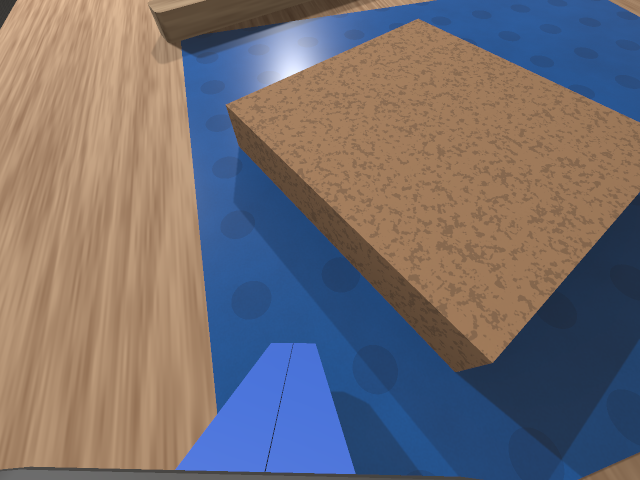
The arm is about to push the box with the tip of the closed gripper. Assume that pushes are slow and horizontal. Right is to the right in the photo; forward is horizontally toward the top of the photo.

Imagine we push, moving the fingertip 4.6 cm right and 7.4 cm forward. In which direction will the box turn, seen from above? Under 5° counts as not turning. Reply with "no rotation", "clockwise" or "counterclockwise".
no rotation
